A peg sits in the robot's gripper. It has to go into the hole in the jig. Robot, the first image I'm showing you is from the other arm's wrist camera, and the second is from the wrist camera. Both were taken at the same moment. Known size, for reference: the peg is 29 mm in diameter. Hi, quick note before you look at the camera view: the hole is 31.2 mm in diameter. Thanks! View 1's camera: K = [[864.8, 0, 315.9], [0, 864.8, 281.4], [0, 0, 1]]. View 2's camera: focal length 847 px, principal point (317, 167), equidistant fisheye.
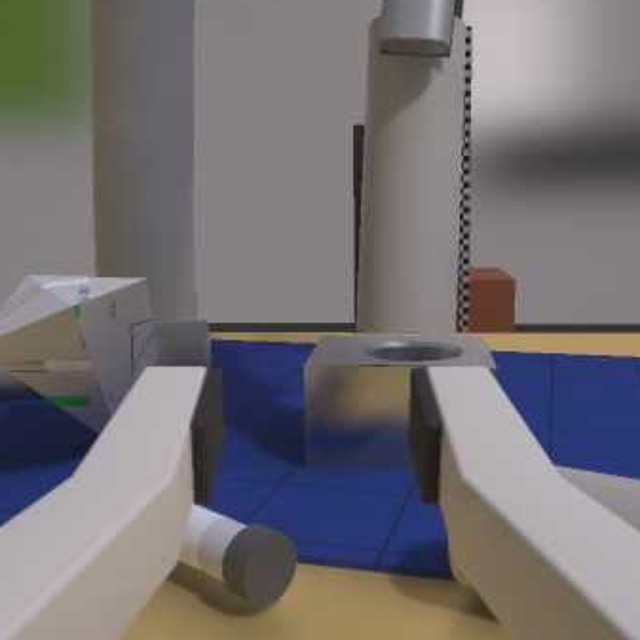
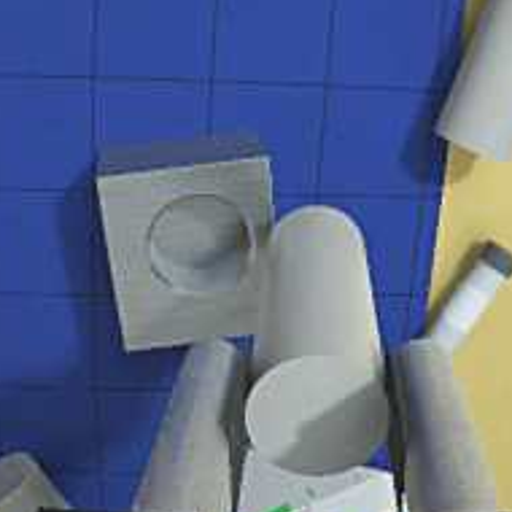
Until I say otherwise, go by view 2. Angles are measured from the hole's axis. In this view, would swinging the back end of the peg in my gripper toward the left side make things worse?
Yes

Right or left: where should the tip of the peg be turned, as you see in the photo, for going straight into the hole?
left

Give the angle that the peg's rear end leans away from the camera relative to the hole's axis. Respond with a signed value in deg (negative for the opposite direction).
-4.2

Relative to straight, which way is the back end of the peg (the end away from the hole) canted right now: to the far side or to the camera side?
Camera side
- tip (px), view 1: (405, 333)
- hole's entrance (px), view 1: (412, 350)
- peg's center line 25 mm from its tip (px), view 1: (408, 248)
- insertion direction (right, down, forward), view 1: [0.01, 0.99, 0.12]
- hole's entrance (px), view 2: (200, 246)
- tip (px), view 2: (315, 251)
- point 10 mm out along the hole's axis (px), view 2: (202, 259)
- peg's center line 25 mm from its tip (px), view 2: (316, 285)
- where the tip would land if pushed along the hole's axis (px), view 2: (308, 237)
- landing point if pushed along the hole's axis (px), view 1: (405, 372)
